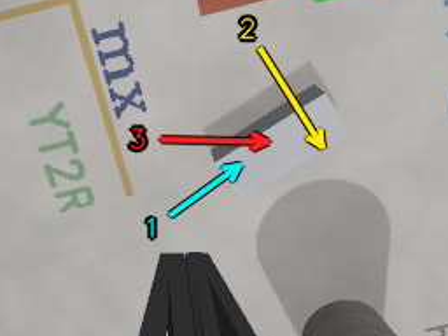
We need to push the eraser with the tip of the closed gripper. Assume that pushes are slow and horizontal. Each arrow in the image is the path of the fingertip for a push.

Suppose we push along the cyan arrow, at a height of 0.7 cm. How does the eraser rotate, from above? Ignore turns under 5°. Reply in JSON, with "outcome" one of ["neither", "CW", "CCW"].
{"outcome": "neither"}
